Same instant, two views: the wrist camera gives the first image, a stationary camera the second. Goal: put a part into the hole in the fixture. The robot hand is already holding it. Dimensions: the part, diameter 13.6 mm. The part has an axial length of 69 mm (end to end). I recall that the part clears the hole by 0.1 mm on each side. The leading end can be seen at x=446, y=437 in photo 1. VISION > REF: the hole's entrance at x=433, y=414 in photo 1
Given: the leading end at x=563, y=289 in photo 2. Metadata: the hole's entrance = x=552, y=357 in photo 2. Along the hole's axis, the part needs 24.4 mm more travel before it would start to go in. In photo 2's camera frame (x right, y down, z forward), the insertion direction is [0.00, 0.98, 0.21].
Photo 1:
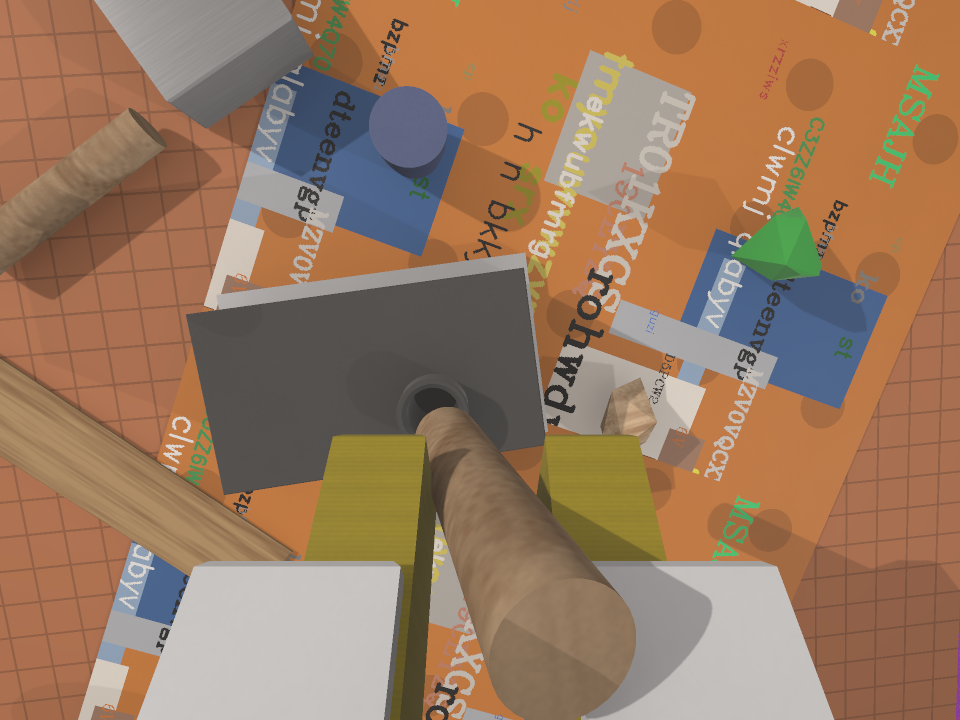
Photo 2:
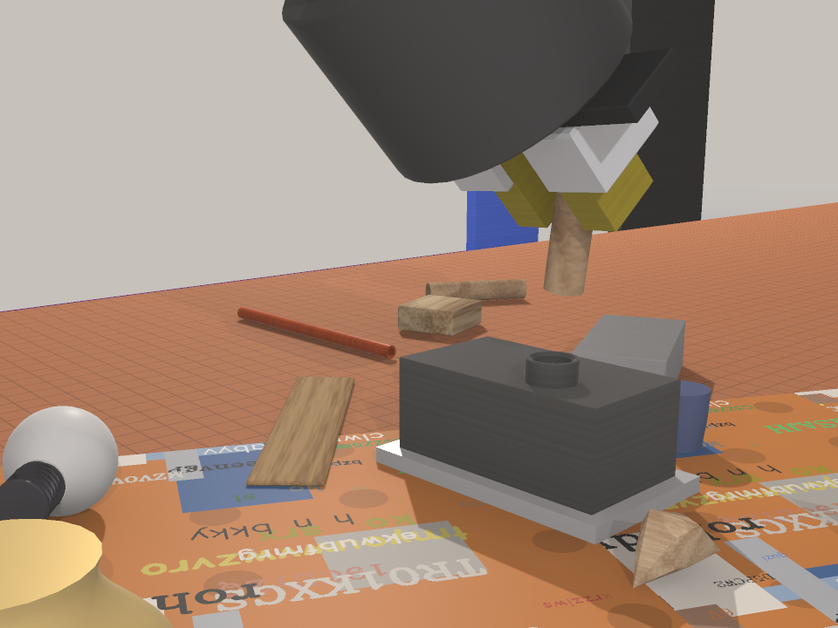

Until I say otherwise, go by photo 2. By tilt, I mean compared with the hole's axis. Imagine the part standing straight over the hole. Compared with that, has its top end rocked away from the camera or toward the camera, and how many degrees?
Toward the camera, 7 degrees.
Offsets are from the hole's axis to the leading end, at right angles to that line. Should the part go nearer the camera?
No
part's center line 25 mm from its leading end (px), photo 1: x=469, y=477
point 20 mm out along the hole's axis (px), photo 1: x=430, y=434
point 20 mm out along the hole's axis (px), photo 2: x=554, y=300
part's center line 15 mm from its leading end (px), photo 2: x=569, y=246
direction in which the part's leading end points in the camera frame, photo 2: [-0.08, 0.94, 0.34]
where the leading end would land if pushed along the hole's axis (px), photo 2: x=560, y=359
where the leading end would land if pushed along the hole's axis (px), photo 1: x=447, y=413
